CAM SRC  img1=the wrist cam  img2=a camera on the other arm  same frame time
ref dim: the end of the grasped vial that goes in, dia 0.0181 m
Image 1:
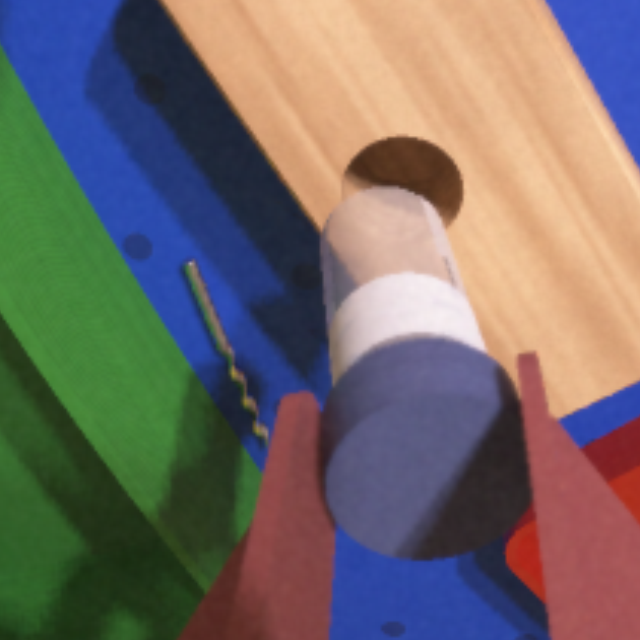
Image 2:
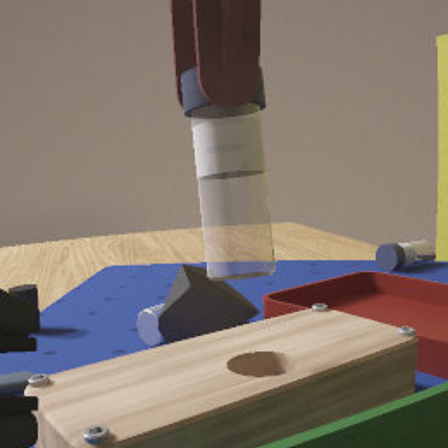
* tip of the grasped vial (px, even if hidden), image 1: [382, 241]
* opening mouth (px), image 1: [402, 192]
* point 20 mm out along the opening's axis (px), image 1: [400, 251]
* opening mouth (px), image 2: [262, 363]
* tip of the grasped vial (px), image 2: [242, 276]
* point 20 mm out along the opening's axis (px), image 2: [260, 295]
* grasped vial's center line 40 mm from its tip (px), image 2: [226, 128]
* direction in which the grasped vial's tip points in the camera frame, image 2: [0.10, 0.97, 0.22]
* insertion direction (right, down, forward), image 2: [0.02, 0.94, 0.33]
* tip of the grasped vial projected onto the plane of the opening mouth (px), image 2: [245, 367]
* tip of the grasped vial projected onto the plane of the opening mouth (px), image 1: [387, 163]

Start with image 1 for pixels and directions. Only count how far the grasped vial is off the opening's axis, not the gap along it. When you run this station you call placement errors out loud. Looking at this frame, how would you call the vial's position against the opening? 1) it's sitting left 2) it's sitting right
1

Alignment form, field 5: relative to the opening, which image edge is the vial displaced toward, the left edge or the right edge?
Left edge

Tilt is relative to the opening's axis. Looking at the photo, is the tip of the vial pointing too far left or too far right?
It's pointing too far left.

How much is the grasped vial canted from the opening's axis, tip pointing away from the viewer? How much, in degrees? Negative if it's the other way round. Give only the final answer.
+4

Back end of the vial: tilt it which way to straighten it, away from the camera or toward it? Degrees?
Away from the camera, 4°

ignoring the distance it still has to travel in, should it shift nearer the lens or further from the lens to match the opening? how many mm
further from the lens, 5.2 mm

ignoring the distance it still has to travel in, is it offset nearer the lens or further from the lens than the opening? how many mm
nearer the lens, 5.2 mm
